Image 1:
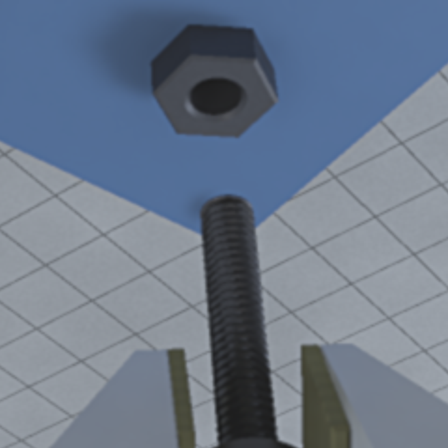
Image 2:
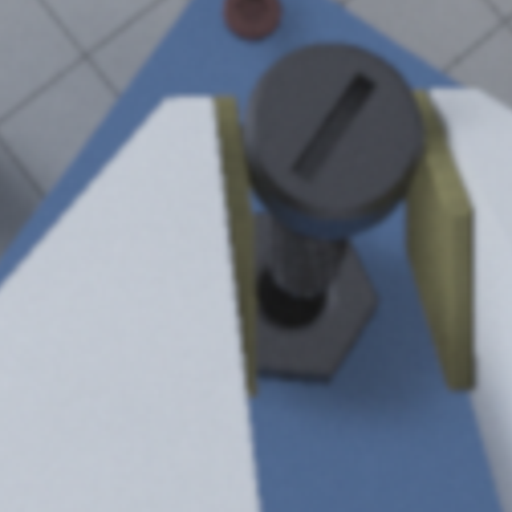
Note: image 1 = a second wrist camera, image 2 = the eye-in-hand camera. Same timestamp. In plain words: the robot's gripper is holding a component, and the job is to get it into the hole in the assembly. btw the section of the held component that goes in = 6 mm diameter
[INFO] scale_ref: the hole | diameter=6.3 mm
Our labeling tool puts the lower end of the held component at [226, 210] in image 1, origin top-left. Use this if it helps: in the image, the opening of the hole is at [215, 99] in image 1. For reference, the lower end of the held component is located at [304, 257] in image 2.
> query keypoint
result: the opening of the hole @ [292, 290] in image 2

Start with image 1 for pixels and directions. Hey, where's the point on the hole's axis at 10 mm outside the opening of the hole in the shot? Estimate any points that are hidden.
[221, 161]
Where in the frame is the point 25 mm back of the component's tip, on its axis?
[244, 406]
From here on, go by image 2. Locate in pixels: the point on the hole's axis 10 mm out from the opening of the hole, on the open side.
[298, 265]
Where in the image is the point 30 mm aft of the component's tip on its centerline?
[326, 159]
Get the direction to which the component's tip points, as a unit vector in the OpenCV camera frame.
[0.00, 0.45, 0.89]
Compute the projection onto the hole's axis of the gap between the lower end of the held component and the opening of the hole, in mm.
18.4 mm
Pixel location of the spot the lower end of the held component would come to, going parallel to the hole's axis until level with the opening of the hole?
[293, 304]
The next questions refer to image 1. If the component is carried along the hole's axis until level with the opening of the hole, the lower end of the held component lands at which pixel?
[215, 92]
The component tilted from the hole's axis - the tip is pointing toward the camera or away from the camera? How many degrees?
0.0 degrees
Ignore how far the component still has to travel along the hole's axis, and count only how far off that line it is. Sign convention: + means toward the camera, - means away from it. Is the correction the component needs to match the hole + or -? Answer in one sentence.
The correction is -.
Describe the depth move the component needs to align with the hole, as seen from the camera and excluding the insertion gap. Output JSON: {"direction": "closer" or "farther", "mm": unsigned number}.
{"direction": "farther", "mm": 1.1}
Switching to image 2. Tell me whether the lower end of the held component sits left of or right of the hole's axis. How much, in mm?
Right, 0.1 mm
